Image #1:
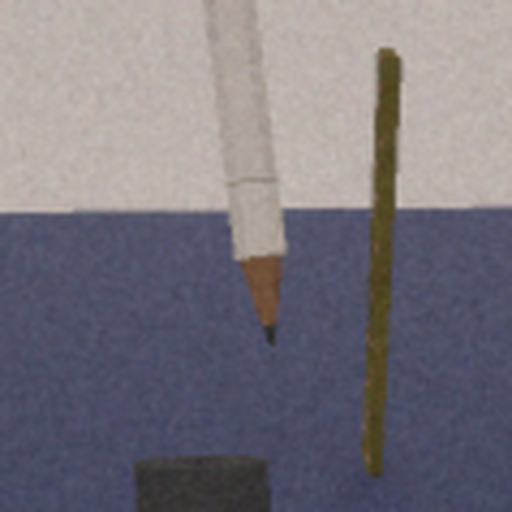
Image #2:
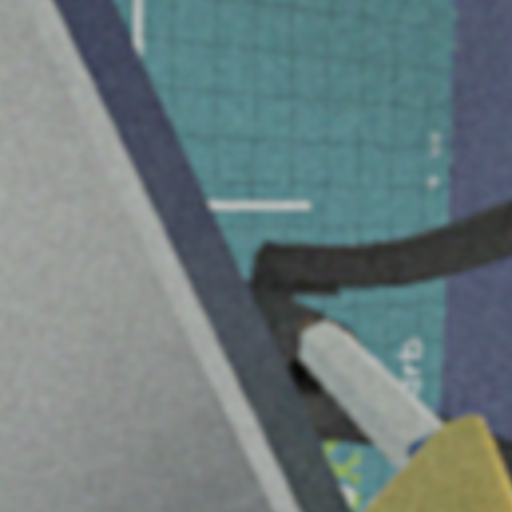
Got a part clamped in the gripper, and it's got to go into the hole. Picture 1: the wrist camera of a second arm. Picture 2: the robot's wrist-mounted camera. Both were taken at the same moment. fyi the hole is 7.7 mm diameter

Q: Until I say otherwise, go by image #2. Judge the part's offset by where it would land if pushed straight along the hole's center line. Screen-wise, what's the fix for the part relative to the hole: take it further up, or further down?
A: Take it further down on the screen.

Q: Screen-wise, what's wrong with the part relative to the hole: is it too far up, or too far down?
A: It's too far up on the screen.

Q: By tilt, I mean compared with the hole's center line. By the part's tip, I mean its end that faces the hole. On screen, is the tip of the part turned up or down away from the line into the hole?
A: up

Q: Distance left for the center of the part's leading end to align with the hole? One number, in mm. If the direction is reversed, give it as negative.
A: -5.0

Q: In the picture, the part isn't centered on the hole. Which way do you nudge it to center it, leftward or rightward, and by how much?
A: Rightward, 5.0 mm
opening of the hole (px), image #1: x=201, y=460
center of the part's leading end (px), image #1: x=272, y=347
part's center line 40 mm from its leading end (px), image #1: x=235, y=53
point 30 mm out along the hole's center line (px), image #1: x=196, y=238
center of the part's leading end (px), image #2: x=302, y=322
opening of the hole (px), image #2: x=312, y=372
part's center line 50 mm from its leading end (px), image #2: x=408, y=434
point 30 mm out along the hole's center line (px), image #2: x=365, y=411
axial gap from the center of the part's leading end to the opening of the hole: 15.3 mm
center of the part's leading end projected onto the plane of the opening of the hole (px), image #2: x=278, y=309
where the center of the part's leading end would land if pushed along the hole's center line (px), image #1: x=274, y=455
